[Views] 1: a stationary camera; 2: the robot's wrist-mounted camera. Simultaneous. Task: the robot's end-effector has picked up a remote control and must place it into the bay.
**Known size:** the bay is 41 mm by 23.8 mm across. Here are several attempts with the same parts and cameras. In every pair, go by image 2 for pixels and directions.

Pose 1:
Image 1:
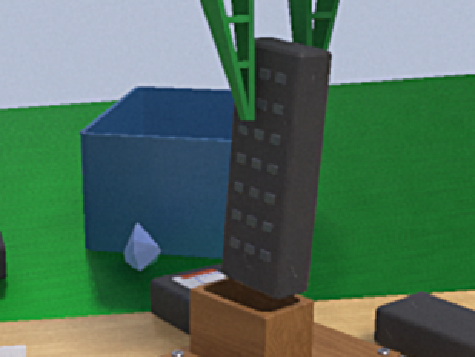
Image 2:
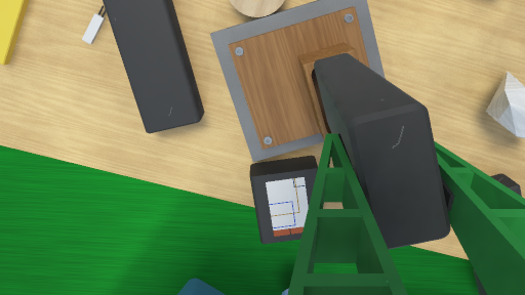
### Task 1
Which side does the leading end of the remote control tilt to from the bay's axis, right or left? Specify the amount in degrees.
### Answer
3° right
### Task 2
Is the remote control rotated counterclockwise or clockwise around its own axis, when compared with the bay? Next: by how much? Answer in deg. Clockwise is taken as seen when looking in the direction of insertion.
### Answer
2° clockwise
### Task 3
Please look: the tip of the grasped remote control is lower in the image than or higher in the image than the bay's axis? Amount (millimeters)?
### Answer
6 mm higher
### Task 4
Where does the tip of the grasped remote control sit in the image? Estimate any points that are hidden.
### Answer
[338, 89]
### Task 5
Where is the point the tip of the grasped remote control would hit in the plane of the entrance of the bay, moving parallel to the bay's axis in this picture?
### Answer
[336, 86]
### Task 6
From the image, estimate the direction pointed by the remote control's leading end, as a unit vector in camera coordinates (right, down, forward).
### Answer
[0.04, -0.19, 0.98]

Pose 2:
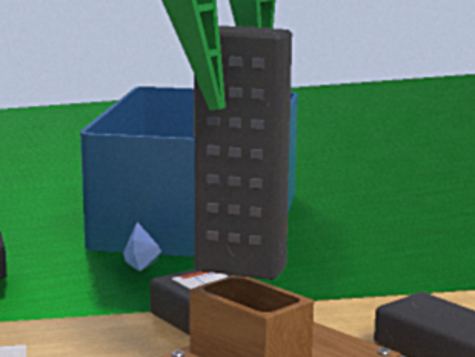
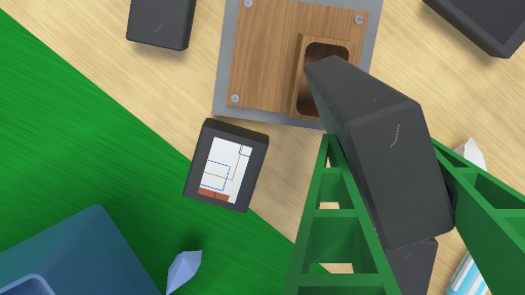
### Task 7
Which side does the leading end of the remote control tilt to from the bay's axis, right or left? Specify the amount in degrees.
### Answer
0°
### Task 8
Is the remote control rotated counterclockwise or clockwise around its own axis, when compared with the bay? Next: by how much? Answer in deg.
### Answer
29° counterclockwise
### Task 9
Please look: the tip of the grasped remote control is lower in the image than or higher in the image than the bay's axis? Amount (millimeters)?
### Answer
4 mm lower
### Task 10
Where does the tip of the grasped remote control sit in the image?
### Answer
[330, 92]
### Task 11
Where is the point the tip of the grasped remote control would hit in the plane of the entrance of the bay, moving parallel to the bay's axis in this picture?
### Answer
[327, 87]
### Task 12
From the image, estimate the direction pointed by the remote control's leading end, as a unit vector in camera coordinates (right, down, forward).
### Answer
[0.00, -0.17, 0.99]

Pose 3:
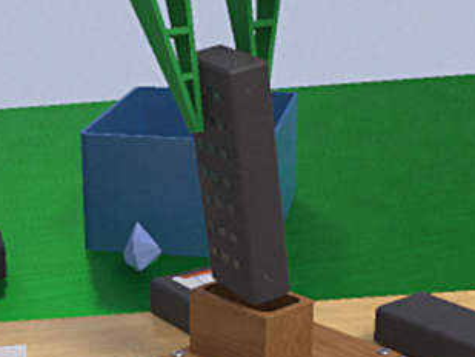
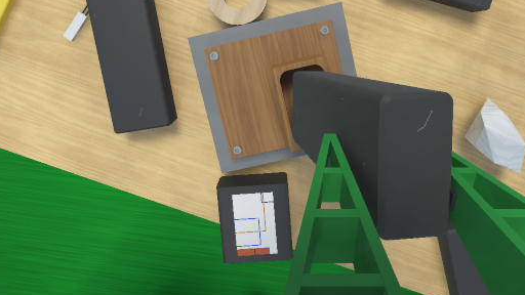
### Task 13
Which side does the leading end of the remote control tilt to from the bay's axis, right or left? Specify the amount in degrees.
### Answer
9° left
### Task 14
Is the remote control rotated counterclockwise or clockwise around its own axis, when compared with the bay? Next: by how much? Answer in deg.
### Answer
13° clockwise
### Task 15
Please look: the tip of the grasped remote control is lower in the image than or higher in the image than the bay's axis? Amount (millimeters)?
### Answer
0 mm
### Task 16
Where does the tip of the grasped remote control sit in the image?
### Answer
[310, 106]
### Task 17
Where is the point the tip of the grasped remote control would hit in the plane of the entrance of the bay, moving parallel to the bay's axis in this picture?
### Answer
[309, 104]
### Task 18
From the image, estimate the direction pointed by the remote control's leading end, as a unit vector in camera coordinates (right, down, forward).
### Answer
[-0.14, -0.07, 0.99]
